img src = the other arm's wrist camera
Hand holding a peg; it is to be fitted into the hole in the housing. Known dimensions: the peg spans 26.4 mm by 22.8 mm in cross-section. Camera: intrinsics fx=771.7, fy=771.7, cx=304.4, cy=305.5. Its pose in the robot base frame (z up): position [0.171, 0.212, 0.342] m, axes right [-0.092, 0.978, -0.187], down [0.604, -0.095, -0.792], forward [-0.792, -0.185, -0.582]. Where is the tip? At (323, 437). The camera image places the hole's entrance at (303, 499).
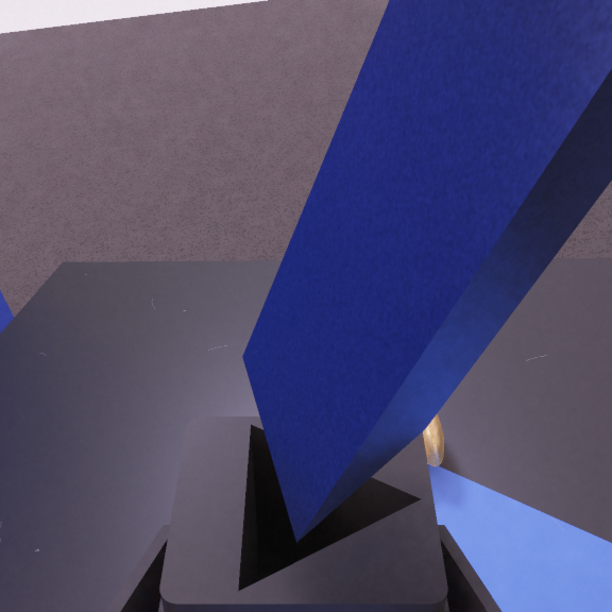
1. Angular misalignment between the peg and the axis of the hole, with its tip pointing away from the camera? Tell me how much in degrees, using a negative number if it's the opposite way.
7
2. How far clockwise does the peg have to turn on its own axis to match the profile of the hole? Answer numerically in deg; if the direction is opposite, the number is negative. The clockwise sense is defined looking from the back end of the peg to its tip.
18
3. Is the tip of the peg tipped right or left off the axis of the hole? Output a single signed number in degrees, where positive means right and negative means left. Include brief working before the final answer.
Tip at (323, 437)
50 mm back along its center line: (523, 101)
If it were straight, that would be at (332, 39)
The difference has a component of 187.0 px right
At about 11.95 px/mm, that's 187.0 / 11.95 = 15.6 mm
Its back end leans asin(15.6 / 50) = 18° that way, so its tip points left
So: -18
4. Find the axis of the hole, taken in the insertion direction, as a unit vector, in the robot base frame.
[-0.01, -0.19, -0.98]
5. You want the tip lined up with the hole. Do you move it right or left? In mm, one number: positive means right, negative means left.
-2.4
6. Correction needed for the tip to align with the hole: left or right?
Left
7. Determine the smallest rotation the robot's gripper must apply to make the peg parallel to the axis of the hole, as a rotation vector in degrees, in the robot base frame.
[19, -6, 1]
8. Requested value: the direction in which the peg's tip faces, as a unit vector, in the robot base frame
[-0.11, -0.49, -0.86]
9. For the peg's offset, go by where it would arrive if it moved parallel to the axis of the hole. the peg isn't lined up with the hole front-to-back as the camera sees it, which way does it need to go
forward, toward the camera
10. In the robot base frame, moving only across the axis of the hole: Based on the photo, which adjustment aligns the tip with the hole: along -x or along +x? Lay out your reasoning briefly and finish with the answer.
Move right ≈ -2.4 mm, along [-0.07, 0.98, -0.19]
Move farther from the camera ≈ -1.6 mm, along [-1.00, -0.07, 0.02]
x: -2.4 × -0.07 + -1.6 × -1.0 = 1.8 mm
So: +x
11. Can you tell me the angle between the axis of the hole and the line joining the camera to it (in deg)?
38°
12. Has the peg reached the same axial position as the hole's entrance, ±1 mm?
No
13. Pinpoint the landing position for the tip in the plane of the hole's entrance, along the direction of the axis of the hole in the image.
(322, 489)
